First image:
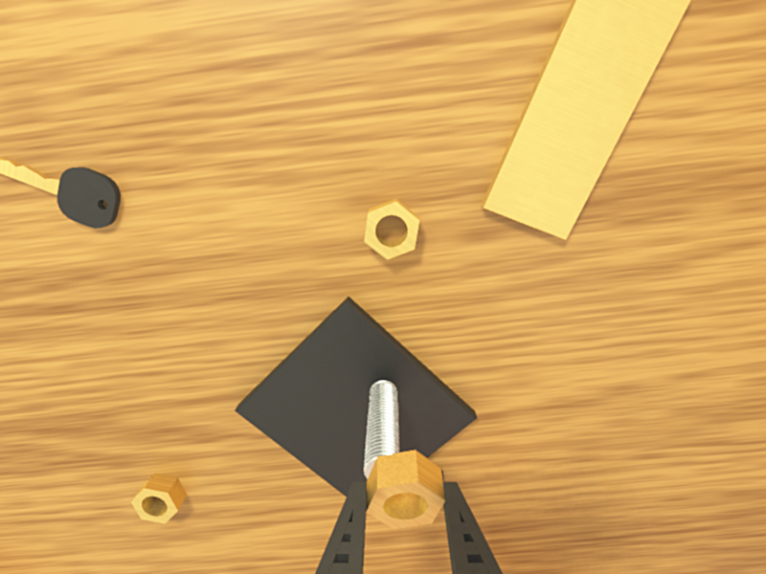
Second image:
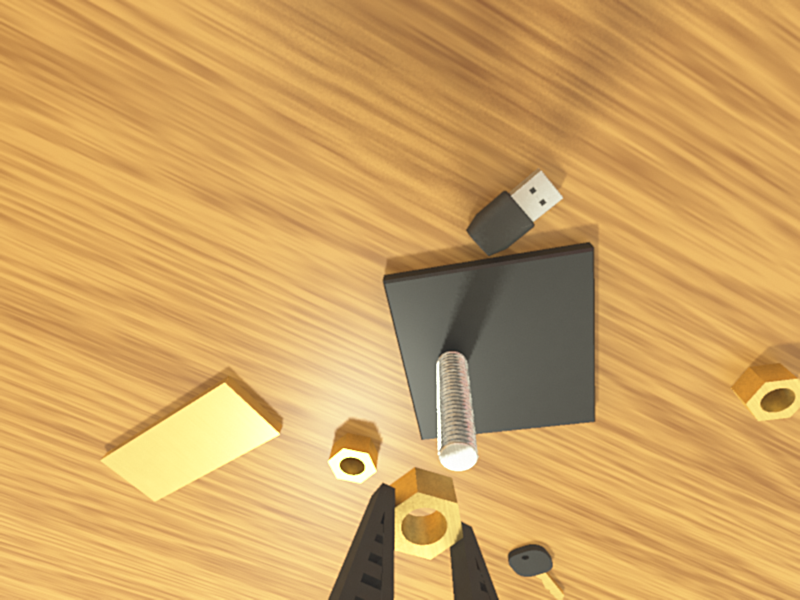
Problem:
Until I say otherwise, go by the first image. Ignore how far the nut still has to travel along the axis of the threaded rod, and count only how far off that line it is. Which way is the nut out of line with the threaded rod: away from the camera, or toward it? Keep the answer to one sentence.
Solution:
It is out of line toward the camera.

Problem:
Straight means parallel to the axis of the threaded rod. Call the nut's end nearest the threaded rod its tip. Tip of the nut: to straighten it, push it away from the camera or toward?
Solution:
Away

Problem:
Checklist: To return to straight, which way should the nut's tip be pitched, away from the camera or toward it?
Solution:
The tip should be pitched 12° away from the camera.

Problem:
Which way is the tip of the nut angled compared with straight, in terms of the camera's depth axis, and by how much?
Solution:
Toward the camera, 12°

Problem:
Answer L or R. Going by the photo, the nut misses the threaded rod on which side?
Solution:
R

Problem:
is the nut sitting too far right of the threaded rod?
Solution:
yes
